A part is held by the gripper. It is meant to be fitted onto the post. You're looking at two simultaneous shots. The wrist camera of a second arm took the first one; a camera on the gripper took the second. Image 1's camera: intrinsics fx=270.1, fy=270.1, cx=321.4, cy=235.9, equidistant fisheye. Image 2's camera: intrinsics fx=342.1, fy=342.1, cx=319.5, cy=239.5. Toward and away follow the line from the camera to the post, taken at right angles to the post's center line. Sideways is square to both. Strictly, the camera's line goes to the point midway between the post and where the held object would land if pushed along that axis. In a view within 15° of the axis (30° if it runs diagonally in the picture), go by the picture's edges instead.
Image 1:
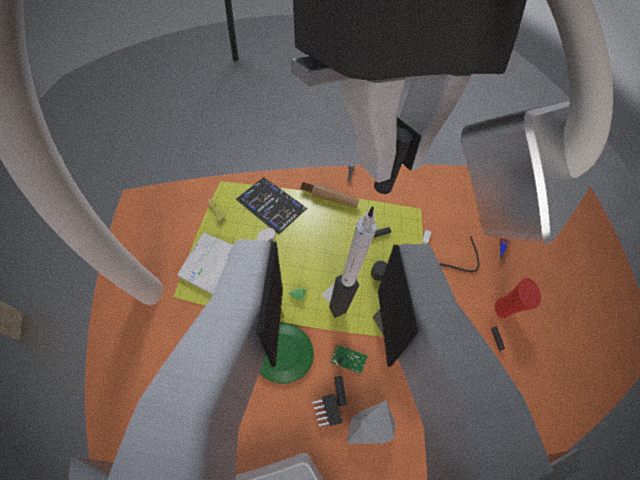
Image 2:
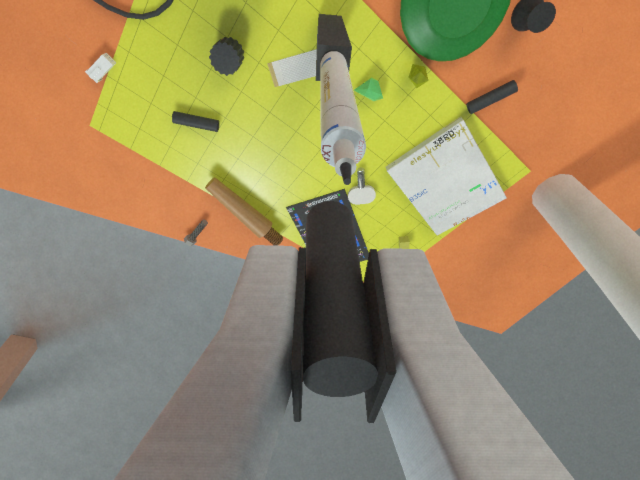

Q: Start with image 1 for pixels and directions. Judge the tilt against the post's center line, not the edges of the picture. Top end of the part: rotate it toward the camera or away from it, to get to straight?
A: Away

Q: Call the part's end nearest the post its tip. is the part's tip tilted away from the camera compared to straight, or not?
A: yes

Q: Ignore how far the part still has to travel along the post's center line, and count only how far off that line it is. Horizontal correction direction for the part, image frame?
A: left

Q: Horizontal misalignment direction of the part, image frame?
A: right

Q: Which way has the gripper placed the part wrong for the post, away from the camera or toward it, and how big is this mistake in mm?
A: Away from the camera, 5.0 mm.

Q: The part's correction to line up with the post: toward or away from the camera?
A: Toward
